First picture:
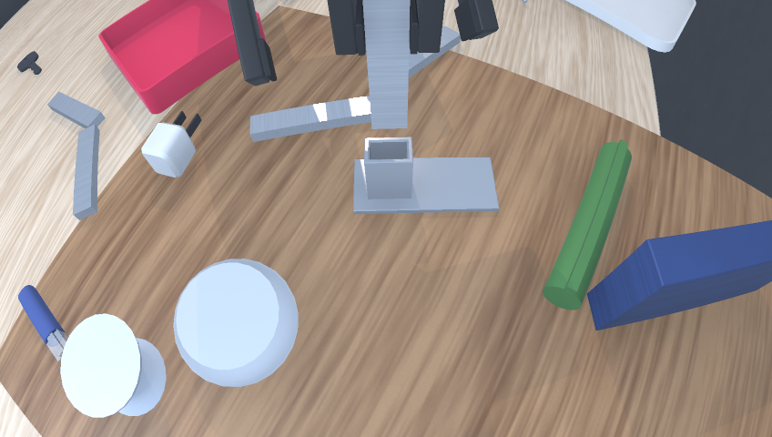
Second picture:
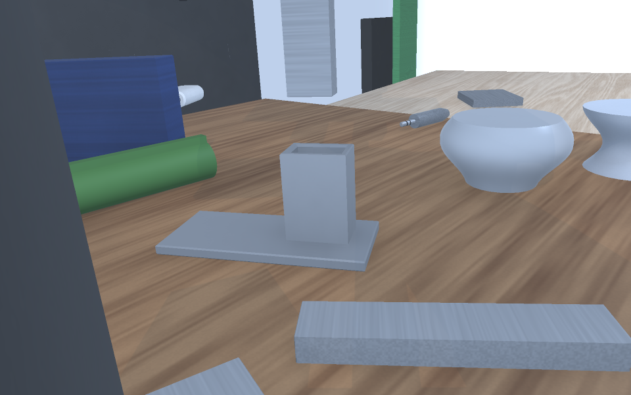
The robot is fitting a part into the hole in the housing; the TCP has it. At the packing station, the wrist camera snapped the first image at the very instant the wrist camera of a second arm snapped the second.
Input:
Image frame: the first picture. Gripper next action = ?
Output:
It's lined up and straight, so push it straight in.
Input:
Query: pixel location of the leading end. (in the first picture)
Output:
[389, 122]
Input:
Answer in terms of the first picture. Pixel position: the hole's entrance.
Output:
[388, 149]
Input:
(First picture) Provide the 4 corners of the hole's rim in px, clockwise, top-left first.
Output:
[369, 141], [406, 140], [407, 157], [369, 158]
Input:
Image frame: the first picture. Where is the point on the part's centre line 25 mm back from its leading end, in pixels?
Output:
[388, 80]
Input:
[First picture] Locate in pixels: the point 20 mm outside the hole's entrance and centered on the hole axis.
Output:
[387, 120]
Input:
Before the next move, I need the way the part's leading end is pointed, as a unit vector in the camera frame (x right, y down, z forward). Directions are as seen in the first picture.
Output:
[0.02, 0.48, 0.88]
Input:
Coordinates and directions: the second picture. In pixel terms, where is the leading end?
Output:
[312, 95]
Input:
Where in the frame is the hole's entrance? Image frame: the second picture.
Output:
[317, 148]
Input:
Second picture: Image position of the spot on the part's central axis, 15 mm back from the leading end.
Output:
[309, 47]
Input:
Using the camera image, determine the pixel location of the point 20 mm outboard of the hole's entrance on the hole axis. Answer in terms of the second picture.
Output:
[314, 89]
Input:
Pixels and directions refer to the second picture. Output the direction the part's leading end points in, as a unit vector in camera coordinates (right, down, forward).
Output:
[0.05, 0.94, 0.35]
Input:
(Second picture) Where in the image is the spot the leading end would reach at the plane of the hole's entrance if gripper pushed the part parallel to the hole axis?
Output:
[315, 149]
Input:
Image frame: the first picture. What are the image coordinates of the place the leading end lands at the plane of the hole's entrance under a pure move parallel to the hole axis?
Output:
[390, 148]
